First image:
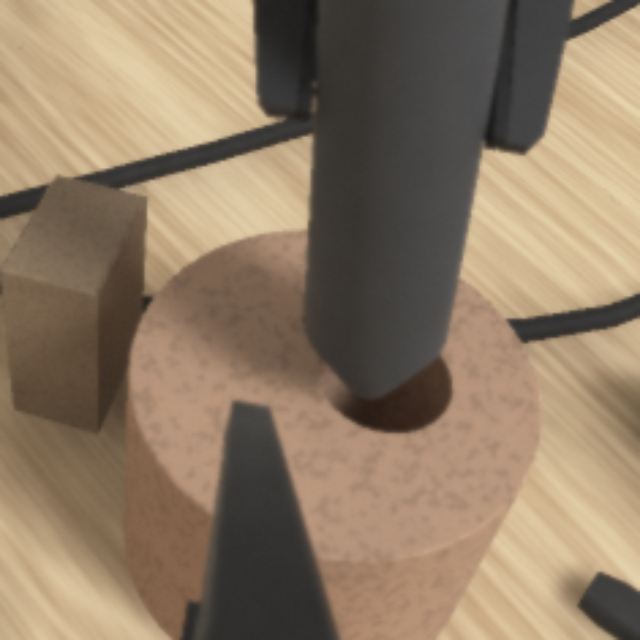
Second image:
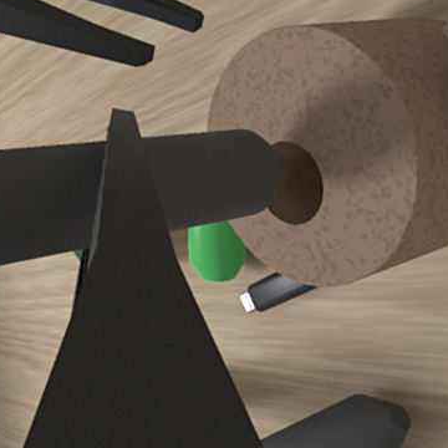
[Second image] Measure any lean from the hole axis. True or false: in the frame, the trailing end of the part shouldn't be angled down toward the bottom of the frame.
False

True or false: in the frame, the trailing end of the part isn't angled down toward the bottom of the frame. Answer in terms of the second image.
True

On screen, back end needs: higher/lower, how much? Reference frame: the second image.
Lower, 3°

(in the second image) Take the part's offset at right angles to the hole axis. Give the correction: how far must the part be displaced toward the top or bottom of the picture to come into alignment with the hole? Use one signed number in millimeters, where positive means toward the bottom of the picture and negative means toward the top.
+4.7 mm

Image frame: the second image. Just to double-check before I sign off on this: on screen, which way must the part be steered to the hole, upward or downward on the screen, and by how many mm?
Downward, 4.7 mm

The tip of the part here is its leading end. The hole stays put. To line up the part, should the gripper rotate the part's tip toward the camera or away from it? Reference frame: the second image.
Rotate the tip 5° toward the camera.

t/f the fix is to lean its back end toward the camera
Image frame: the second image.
false
